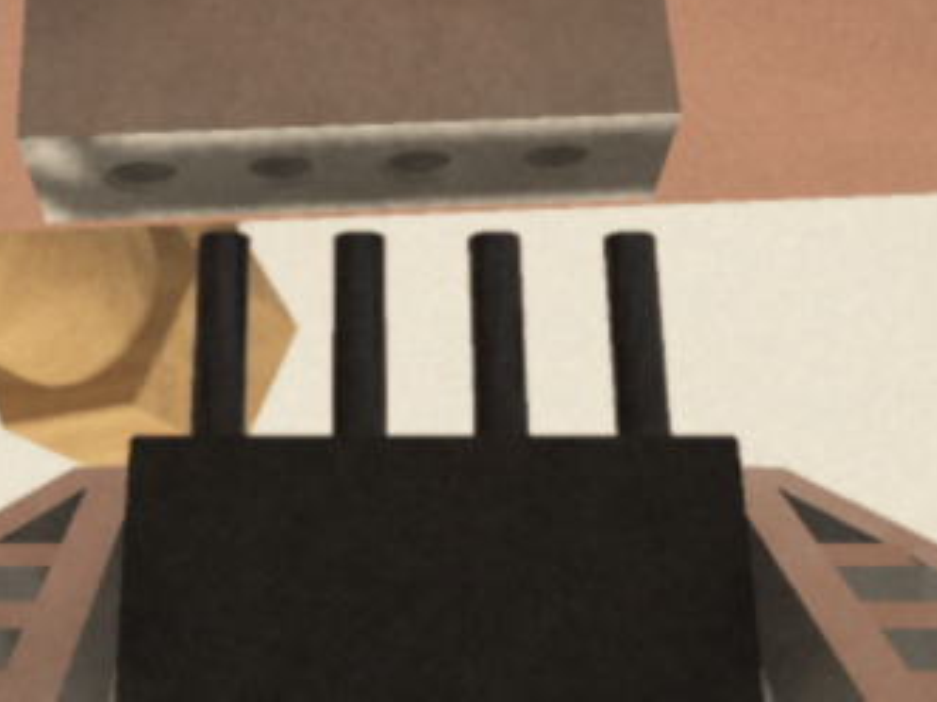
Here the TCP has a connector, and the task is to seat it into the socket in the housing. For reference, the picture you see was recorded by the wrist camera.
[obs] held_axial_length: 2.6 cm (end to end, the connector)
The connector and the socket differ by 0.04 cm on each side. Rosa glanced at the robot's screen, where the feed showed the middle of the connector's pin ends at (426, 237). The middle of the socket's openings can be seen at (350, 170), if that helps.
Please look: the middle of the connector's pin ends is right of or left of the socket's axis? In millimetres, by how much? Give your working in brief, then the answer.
Leading end at (426, 237), socket at (350, 170)
Gap along the axis ≈ 2.7 mm
Pushed straight in, it lands at (424, 194)
Its miss has a component of 72.2 px right
Scale that way ≈ 16.9 px/mm
Offset = 72.2 / 16.9 = 4.3 mm
Answer: 4.3 mm right

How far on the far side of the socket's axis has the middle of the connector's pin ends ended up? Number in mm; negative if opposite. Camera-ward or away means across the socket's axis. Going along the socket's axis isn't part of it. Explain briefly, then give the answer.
Leading end at (426, 237), socket at (350, 170)
Gap along the axis ≈ 2.7 mm
Pushed straight in, it lands at (424, 194)
Its miss has a component of 27.9 px farther from the camera
Scale that way ≈ 6.36 px/mm
Offset = 27.9 / 6.36 = 4.4 mm
Answer: +4.4

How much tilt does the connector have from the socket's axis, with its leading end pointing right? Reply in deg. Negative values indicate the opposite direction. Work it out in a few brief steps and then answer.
Leading end at (426, 237)
20 mm back along its center line: (434, 607)
If it were straight, that would be at (450, 602)
The difference has a component of 15.9 px left
At about 18.64 px/mm, that's 15.9 / 18.64 = 0.9 mm
Its back end leans asin(0.9 / 20) = 3° that way, so its leading end points right
Answer: +3

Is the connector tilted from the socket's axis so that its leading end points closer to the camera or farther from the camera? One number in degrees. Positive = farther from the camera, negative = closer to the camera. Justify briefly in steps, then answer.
If it were straight, the connector would be seen about 70° from end-on
It's seen about 74° from end-on
Its back end leans 74 - 70 = 4° farther from the camera, so its leading end points closer to the camera
Answer: -4
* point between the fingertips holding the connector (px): (429, 500)
